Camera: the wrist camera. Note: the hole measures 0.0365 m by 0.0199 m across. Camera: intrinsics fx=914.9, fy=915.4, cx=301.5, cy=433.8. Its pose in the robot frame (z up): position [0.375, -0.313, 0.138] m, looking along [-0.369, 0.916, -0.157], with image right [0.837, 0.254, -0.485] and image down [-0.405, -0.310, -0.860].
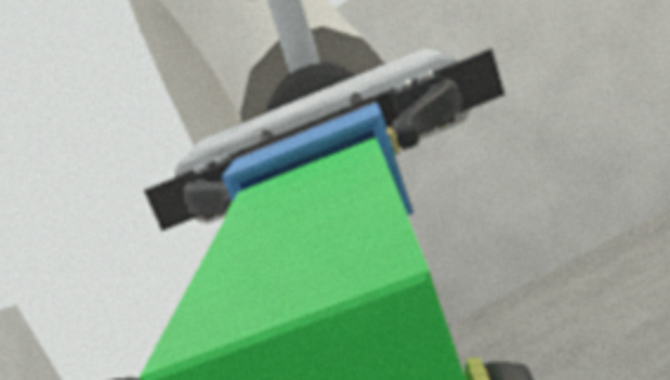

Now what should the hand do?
It's lined up and straight, so push it straight in.

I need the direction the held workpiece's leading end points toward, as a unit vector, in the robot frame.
[-0.15, 0.97, 0.20]

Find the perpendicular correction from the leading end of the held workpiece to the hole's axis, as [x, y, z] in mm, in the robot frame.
[-0.5, -0.1, 0.0]

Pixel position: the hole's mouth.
(318, 195)

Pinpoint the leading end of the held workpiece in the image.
(319, 202)

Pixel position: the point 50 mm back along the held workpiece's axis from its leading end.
(317, 248)

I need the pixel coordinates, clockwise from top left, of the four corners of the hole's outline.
(237, 184), (373, 130), (399, 206), (267, 256)

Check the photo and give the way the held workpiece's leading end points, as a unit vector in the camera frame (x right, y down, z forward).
[0.03, -0.41, 0.91]

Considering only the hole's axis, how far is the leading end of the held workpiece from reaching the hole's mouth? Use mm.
Unclear when looking along the axis: about 0 to 23 mm. A side view would settle it.

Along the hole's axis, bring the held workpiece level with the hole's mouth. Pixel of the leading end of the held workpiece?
(320, 194)

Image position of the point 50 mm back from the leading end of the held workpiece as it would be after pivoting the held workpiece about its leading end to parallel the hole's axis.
(315, 249)
